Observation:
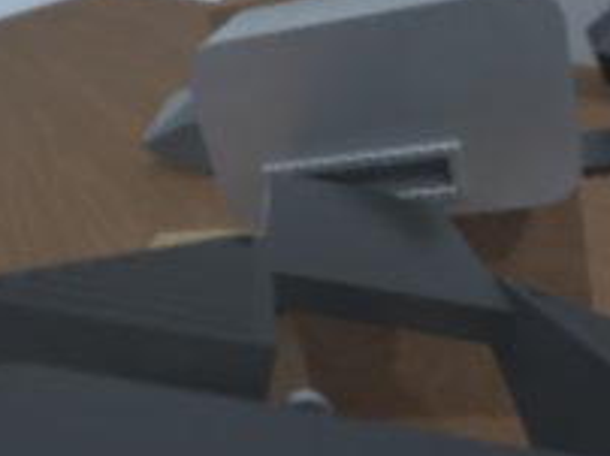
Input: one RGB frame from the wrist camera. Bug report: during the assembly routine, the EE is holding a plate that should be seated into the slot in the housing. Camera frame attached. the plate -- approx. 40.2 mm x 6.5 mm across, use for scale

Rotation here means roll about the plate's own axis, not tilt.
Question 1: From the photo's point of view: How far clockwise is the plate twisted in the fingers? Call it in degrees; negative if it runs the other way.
0

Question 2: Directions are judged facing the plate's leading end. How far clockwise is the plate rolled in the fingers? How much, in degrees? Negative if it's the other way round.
0
